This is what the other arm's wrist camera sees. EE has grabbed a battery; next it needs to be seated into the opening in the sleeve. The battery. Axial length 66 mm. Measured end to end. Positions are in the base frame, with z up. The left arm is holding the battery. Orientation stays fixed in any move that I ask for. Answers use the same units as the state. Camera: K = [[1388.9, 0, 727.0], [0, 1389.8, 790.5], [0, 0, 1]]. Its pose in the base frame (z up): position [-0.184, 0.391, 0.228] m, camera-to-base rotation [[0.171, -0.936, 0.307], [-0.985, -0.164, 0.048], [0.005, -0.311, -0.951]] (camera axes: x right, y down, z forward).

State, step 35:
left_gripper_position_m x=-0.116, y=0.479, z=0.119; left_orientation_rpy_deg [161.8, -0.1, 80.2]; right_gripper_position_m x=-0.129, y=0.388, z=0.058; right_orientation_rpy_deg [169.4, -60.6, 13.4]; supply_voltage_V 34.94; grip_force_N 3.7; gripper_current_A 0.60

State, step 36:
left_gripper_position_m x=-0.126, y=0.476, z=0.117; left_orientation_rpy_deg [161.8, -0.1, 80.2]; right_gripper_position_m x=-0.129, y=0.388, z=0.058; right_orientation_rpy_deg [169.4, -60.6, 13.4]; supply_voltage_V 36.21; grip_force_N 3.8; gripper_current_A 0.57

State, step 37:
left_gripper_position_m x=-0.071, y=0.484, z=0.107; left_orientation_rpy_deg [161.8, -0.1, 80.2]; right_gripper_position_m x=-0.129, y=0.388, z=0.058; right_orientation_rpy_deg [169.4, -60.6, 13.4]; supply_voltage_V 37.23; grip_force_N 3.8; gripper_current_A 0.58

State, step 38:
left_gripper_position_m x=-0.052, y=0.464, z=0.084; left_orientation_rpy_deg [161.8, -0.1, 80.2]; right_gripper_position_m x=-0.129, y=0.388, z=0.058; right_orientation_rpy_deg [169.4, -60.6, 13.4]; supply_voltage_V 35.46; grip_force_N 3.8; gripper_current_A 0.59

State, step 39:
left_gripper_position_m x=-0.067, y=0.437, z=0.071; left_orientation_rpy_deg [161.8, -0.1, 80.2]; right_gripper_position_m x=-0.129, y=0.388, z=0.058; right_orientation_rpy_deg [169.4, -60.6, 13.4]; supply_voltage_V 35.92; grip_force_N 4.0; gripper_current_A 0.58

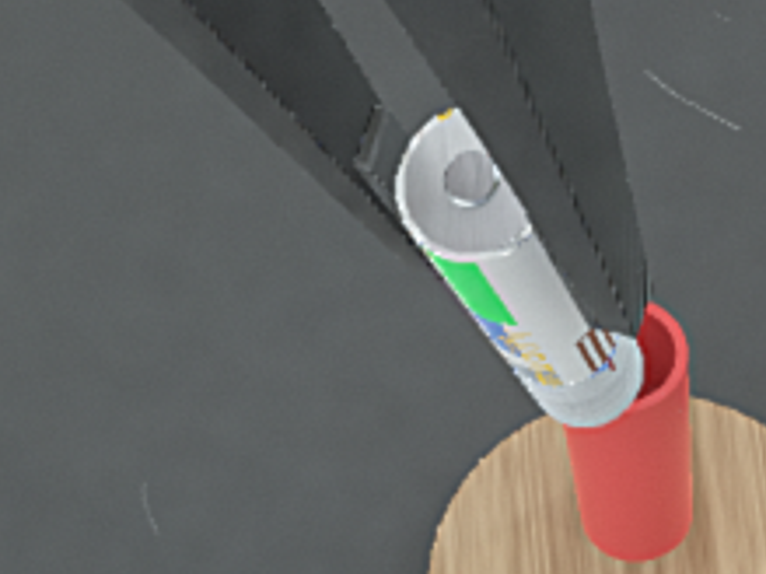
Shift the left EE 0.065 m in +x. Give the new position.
x=-0.002, y=0.437, z=0.071
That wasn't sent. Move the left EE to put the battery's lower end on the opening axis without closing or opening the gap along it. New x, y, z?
x=-0.055, y=0.435, z=0.071
